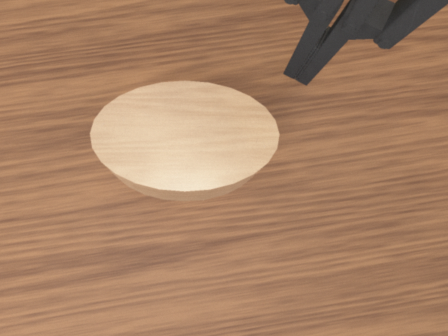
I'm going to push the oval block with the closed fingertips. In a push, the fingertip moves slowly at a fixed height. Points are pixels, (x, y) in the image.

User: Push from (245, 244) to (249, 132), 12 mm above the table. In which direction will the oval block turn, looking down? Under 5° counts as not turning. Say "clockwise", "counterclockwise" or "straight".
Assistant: counterclockwise
